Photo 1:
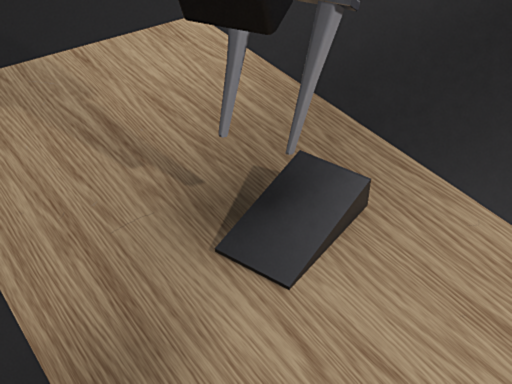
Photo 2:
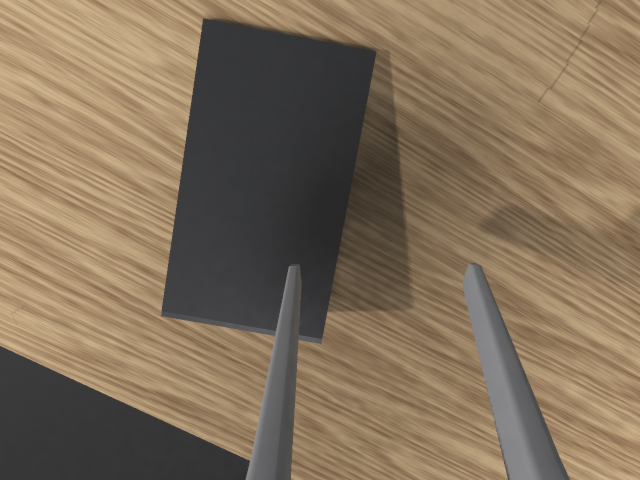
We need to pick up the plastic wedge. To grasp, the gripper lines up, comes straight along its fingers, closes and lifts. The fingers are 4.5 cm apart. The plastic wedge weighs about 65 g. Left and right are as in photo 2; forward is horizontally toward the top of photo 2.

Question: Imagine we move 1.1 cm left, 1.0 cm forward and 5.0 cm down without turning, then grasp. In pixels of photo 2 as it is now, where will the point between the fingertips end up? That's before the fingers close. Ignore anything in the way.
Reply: (340, 196)

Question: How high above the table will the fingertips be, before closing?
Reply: -0.6 cm

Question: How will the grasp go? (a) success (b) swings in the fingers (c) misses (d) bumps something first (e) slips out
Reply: d
